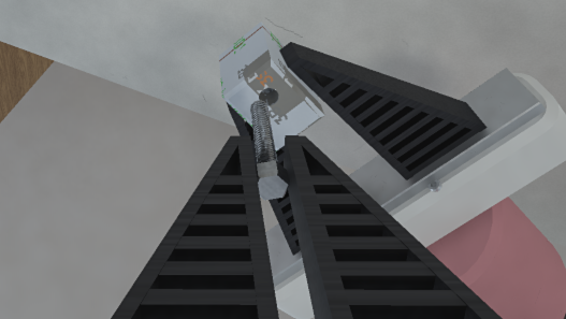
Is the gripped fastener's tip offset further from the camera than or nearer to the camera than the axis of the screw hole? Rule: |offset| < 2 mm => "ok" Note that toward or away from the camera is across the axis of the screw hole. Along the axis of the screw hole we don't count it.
Nearer
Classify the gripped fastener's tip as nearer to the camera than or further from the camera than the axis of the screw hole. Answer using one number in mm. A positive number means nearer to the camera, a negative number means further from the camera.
8
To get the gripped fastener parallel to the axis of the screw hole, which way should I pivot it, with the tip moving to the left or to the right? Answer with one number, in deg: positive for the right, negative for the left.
-1
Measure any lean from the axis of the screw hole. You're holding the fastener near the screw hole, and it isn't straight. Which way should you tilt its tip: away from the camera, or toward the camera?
away
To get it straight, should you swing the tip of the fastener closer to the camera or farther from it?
farther
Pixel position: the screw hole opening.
(268, 97)
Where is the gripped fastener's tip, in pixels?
(259, 107)
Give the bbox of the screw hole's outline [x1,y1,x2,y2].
[258, 88, 278, 105]
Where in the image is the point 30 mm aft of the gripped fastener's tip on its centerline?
(270, 183)
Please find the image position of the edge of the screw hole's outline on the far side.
(270, 105)
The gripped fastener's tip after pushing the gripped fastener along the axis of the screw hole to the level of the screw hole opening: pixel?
(253, 75)
